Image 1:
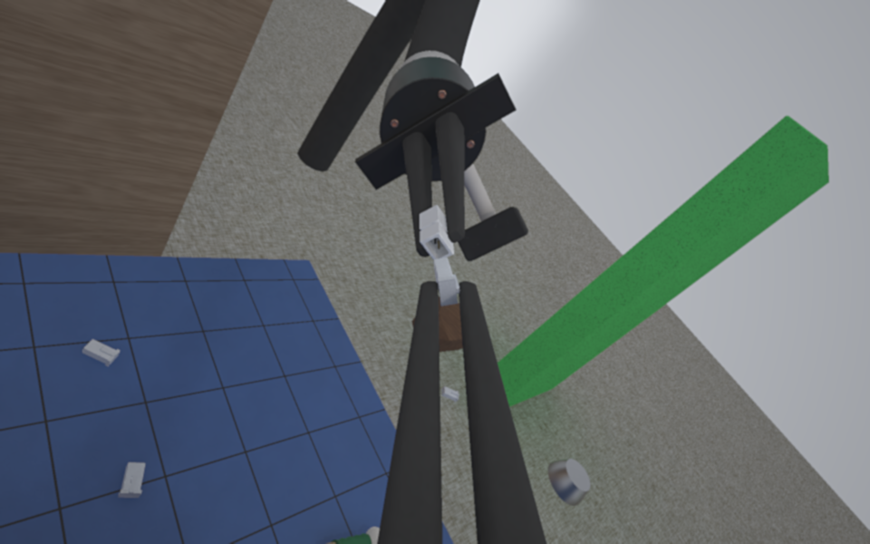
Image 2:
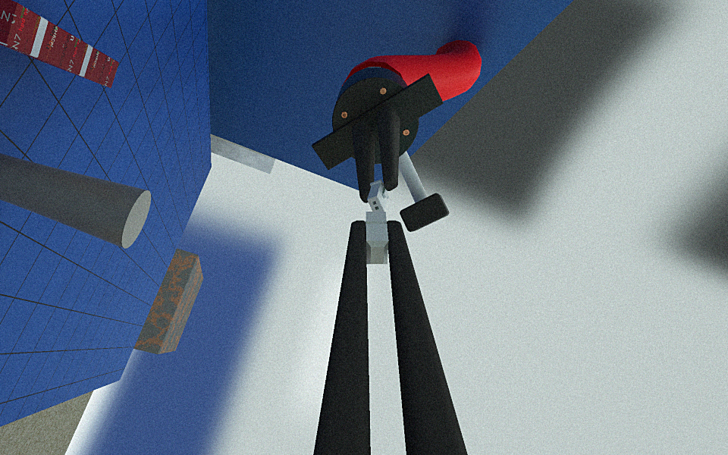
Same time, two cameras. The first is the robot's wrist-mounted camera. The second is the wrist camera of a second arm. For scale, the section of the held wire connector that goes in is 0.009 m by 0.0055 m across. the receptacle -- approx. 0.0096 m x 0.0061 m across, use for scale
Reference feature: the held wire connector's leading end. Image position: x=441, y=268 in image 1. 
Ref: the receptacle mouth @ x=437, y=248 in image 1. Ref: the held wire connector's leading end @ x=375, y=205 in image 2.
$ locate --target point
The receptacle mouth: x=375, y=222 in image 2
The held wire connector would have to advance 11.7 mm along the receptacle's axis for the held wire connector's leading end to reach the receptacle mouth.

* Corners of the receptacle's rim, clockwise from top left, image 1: x=424, y=243, x=437, y=236, x=449, y=253, x=436, y=259
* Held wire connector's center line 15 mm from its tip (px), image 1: x=446, y=288
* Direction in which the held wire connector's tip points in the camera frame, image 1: [-0.11, -0.48, 0.87]
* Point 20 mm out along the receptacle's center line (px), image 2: x=374, y=199
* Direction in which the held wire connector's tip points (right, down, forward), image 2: [-0.16, 0.50, -0.85]
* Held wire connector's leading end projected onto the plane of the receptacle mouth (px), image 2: x=376, y=219
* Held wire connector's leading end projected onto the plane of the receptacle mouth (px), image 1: x=440, y=250

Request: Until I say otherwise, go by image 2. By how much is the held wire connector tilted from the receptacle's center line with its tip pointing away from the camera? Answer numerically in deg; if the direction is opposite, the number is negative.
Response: -5

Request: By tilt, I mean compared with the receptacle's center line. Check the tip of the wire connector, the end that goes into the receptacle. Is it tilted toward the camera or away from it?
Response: Toward the camera

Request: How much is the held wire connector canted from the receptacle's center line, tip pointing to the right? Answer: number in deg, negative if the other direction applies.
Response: -9

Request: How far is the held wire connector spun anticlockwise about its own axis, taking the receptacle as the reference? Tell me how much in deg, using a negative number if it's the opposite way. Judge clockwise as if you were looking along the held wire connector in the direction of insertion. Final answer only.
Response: -25

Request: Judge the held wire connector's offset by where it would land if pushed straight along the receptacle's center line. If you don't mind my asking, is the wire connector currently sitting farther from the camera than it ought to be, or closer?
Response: closer

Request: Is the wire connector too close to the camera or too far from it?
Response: Too close
